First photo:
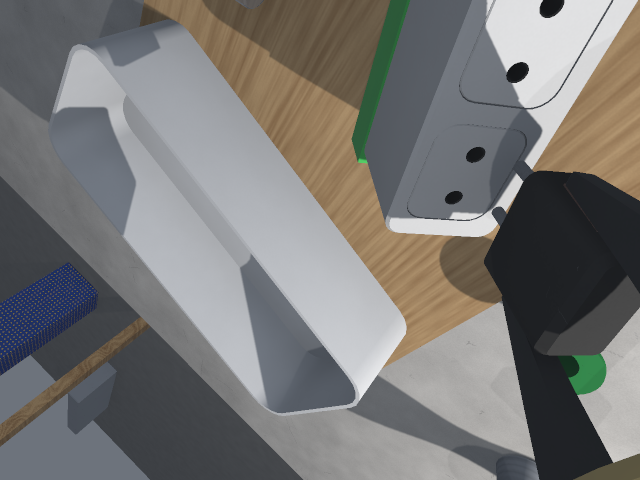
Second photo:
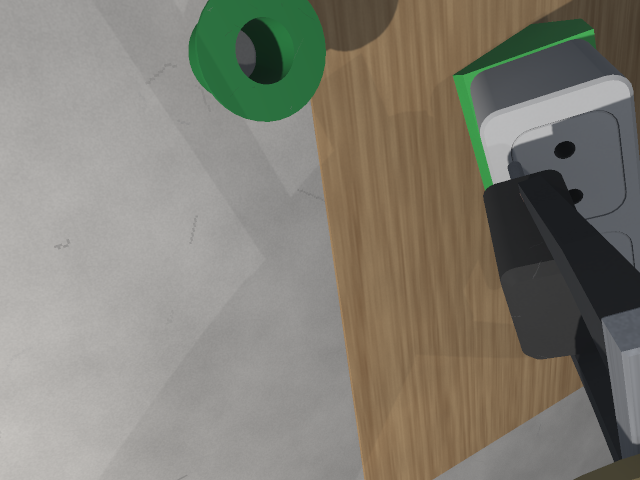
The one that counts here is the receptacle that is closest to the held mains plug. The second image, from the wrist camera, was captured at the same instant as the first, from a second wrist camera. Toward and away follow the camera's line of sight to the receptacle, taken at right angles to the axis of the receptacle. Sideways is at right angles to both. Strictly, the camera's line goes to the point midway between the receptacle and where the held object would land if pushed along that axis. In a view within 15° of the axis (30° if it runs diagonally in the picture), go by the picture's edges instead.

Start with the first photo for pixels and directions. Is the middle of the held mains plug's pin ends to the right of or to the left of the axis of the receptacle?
Right
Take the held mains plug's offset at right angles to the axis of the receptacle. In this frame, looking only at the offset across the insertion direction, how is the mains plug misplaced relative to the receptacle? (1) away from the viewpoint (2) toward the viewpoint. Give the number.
1
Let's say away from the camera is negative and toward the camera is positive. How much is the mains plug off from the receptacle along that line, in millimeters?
-12.5 mm
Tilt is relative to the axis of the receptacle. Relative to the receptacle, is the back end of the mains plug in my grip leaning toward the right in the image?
Yes
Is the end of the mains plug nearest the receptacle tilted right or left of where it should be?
left
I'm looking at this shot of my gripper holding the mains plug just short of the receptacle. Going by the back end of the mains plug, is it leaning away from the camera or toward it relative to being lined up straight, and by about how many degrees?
Toward the camera, 5°
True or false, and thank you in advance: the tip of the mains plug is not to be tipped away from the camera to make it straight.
True
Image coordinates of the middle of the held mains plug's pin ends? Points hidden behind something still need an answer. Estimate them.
[507, 188]
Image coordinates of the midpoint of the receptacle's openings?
[464, 177]
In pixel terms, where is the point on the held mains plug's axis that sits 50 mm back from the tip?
[585, 290]
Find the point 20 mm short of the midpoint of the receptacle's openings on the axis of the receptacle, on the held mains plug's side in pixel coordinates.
[484, 217]
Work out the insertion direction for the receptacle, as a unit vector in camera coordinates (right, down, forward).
[-0.11, -0.72, 0.68]
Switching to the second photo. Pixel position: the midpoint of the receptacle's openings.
[569, 174]
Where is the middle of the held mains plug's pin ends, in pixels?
[519, 187]
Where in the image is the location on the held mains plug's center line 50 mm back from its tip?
[551, 294]
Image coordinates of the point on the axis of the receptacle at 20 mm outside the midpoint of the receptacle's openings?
[584, 204]
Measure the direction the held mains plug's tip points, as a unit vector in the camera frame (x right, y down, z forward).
[0.12, -0.67, 0.74]
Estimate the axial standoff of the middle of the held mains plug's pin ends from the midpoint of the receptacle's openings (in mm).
2.6 mm
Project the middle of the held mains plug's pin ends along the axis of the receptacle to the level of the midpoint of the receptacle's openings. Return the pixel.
[518, 183]
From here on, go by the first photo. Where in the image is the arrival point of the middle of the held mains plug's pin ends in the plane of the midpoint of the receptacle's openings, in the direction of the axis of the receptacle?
[504, 183]
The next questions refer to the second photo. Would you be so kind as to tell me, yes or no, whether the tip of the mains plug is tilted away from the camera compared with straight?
No
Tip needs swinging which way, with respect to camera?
Away from the camera.
